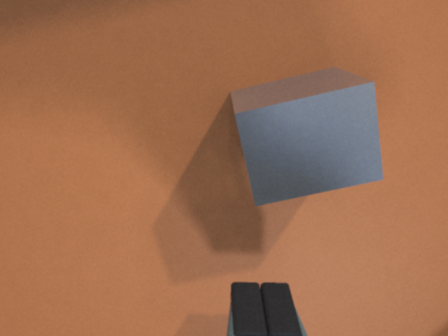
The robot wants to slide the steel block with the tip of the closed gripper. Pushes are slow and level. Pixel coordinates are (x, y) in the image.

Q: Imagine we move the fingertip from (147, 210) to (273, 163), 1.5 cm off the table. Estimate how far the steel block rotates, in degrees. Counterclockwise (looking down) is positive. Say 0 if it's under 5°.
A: 17
